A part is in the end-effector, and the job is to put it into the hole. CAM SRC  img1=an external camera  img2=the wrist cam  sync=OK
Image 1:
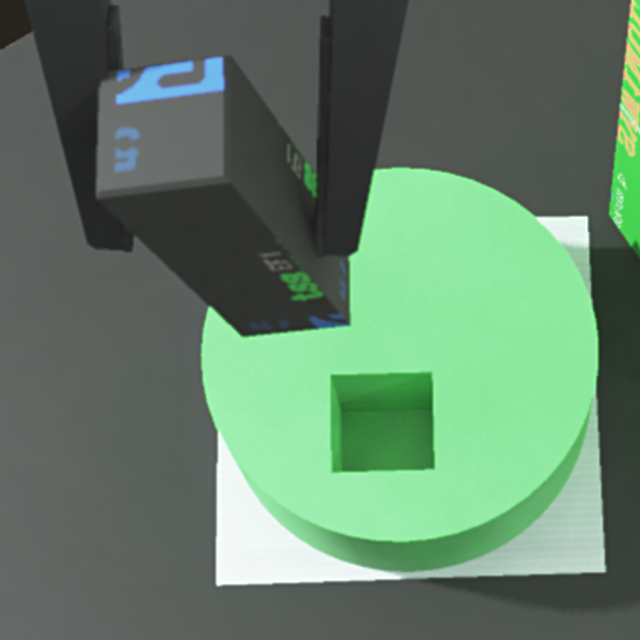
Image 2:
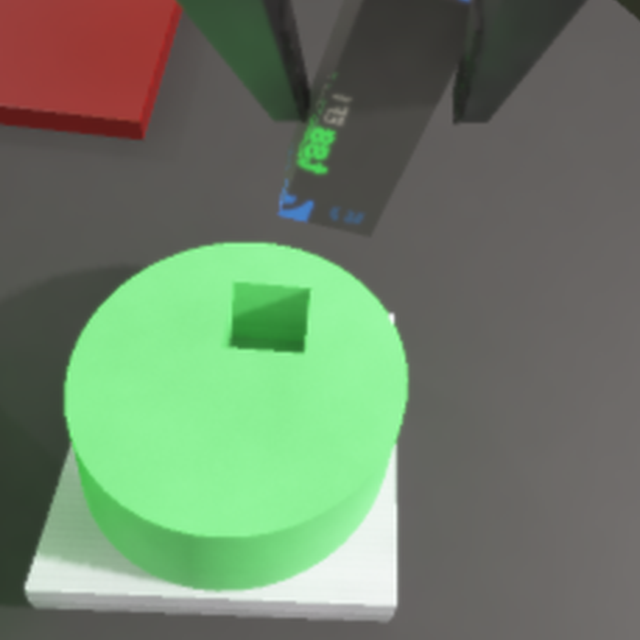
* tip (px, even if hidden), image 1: [297, 280]
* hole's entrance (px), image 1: [382, 421]
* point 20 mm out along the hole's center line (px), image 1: [375, 392]
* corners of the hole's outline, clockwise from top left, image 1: [330, 374], [432, 371], [435, 469], [330, 473]
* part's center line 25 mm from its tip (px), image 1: [250, 227]
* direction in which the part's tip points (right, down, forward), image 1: [0.17, 0.24, 0.96]
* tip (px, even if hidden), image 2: [326, 195]
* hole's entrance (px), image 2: [267, 316]
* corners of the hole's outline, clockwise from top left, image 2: [233, 281], [311, 288], [305, 353], [220, 347]
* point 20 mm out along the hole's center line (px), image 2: [271, 271]
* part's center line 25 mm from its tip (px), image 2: [361, 115]
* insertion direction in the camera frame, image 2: [-0.16, 0.75, 0.64]
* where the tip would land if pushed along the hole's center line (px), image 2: [306, 346]
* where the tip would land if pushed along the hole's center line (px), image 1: [328, 384]

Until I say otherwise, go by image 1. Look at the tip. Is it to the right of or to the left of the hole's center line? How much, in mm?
left, 9.4 mm

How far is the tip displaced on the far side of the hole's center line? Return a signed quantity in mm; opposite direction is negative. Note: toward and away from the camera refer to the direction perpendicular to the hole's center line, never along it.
11.6
